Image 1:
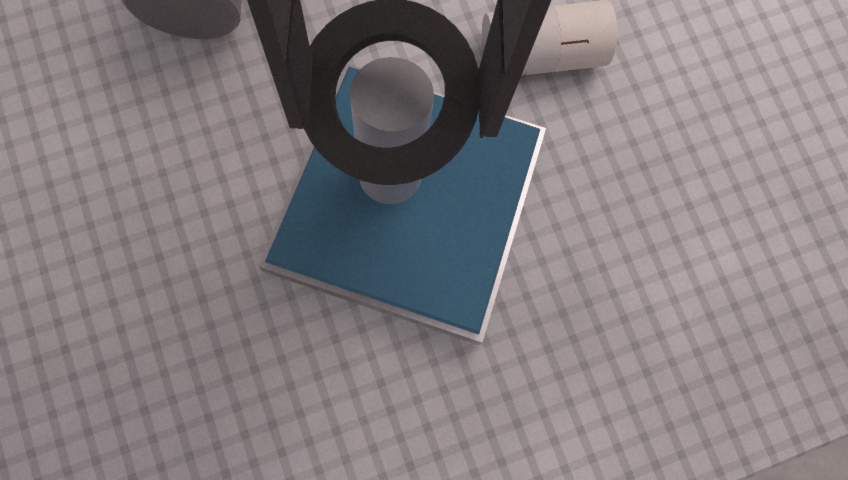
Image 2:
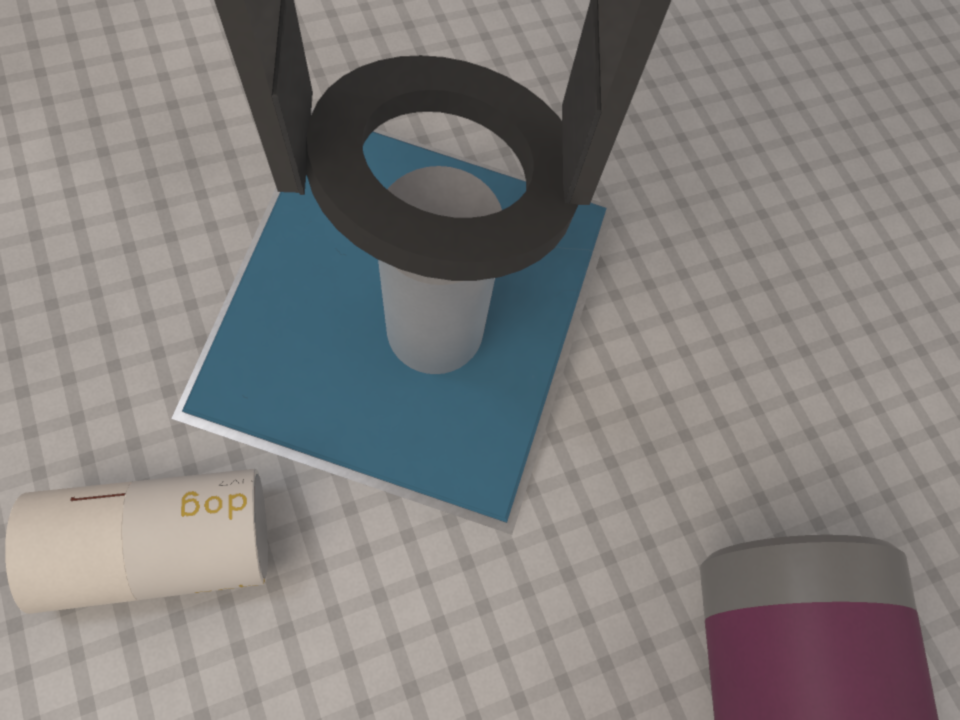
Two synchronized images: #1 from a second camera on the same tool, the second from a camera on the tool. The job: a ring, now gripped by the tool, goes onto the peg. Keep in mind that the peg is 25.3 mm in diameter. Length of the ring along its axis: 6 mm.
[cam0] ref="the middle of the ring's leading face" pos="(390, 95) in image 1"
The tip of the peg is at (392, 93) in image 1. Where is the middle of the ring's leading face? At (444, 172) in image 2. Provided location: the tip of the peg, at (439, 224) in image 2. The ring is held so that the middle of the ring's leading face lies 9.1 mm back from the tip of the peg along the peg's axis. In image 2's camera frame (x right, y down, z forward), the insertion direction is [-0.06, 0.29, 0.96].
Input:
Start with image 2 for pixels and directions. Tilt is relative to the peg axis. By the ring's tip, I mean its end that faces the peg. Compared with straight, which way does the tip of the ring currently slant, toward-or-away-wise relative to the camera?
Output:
Toward the camera

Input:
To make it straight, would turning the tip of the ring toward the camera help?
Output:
No

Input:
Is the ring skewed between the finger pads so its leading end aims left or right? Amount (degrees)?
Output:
Left, 8°

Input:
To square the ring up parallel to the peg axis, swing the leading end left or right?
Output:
Right

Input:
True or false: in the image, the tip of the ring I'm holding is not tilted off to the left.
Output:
False

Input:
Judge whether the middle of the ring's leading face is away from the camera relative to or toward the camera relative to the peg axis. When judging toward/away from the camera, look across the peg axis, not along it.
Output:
Away

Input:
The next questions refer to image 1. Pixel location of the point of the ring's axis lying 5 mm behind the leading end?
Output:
(387, 90)

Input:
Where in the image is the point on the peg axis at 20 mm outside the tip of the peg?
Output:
(392, 53)

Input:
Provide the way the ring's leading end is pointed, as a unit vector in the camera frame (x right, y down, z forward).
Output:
[0.09, 0.03, 1.00]

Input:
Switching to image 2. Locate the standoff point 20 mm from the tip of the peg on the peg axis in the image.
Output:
(442, 173)

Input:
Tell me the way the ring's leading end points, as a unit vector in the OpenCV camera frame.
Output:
[-0.21, 0.52, 0.83]

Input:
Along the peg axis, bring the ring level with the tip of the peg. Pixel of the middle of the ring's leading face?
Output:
(443, 195)

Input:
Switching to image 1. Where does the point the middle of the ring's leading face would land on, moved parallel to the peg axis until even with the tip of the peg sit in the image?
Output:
(389, 112)
